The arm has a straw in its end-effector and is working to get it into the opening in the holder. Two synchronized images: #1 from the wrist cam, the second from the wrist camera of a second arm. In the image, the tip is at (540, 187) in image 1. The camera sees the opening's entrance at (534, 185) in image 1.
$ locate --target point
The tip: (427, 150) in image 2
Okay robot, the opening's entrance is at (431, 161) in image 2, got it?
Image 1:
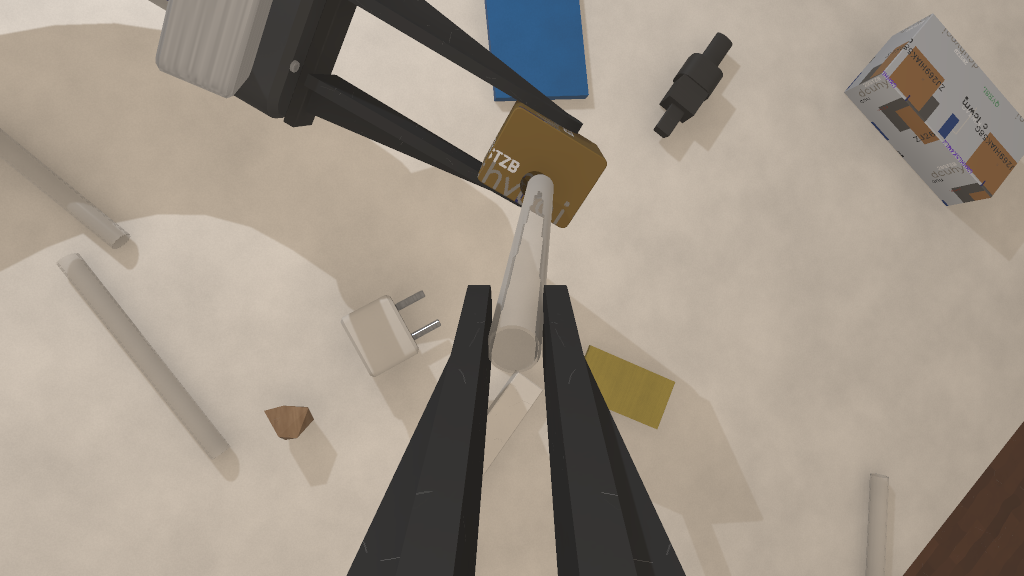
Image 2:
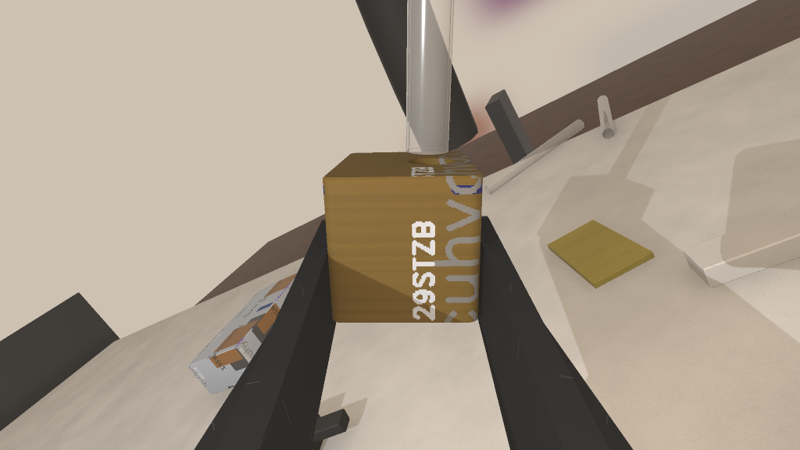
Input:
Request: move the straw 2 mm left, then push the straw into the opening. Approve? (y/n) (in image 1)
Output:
No. Swing the straw's back end 3° right, pivoting on its tip. Then make that move, and slide it straight in.

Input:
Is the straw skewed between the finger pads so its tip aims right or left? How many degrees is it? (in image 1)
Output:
Right, 4°
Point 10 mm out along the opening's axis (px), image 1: (534, 191)
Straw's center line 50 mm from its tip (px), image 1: (534, 225)
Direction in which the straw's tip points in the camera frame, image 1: [0.09, -0.41, 0.91]
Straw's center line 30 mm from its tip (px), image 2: (430, 22)
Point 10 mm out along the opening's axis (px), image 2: (431, 120)
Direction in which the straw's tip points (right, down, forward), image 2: [0.00, 0.95, 0.33]
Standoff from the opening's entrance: 2 mm
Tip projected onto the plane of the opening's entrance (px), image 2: (427, 160)
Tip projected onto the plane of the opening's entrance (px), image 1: (540, 186)

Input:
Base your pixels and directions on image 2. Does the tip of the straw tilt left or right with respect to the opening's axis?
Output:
Left
